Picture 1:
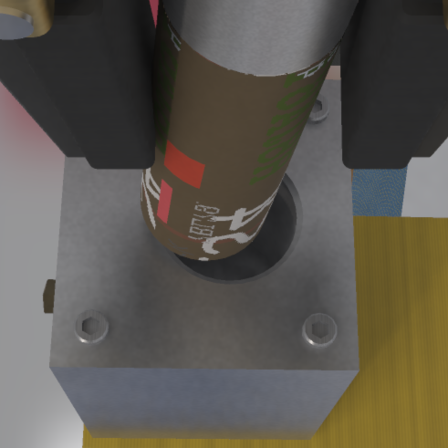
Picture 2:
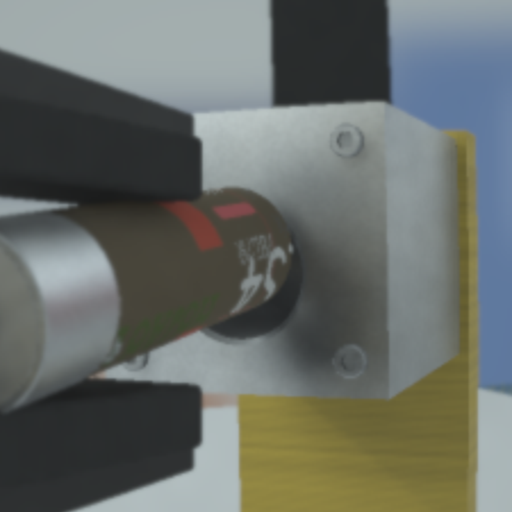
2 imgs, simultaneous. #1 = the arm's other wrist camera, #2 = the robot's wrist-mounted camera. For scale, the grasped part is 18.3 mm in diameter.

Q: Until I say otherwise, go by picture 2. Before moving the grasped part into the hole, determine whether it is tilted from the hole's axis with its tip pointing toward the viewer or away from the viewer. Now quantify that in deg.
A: Toward, 0.5°
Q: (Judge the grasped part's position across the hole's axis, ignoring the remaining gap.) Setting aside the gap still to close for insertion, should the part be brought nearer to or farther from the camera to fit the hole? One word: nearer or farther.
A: farther
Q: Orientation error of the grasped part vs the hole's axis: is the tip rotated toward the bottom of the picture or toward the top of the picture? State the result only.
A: Up
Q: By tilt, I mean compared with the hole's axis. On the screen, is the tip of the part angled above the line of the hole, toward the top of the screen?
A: Yes
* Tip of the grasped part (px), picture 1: (203, 201)
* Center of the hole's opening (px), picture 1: (229, 214)
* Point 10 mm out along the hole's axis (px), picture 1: (232, 186)
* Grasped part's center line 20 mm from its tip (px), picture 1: (219, 139)
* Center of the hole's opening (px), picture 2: (237, 273)
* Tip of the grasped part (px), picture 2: (234, 248)
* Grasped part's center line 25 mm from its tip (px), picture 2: (157, 268)
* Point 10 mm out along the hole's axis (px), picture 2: (210, 276)
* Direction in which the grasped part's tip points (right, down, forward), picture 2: [0.38, -0.14, 0.92]
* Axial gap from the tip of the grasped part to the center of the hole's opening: 2.9 mm
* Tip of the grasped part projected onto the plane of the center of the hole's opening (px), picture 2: (241, 248)
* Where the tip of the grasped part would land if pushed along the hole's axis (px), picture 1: (203, 209)
